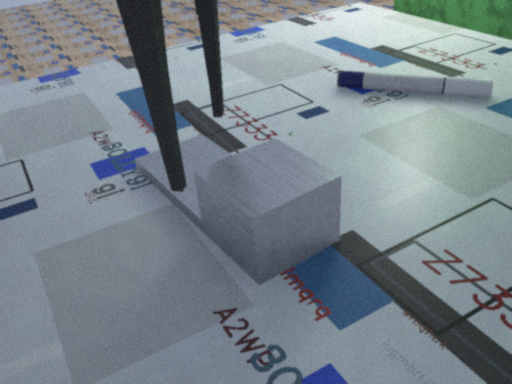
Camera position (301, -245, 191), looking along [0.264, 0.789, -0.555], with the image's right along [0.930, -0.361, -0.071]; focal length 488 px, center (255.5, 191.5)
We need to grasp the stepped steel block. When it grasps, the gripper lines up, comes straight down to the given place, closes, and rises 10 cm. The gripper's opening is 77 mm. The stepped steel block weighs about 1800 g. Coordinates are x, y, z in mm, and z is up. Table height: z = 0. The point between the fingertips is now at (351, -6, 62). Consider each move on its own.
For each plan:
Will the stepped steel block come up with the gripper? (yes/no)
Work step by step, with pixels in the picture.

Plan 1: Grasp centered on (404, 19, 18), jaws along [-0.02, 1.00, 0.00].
Open fingertips: (254, 146) and (301, 198)
Their height above the table: 18 mm
Way in: a finger hits the stepped steel block at (305, 160).
Answer: no

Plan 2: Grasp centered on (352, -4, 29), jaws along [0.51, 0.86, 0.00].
Open fingertips: (193, 233) and (224, 161)
Their height above the table: 29 mm
Way in: clear.
The fingers overlap it by 16 mm from their tips.
They meet a corner or a slope.
That's too steep for friction to hold.
Answer: no
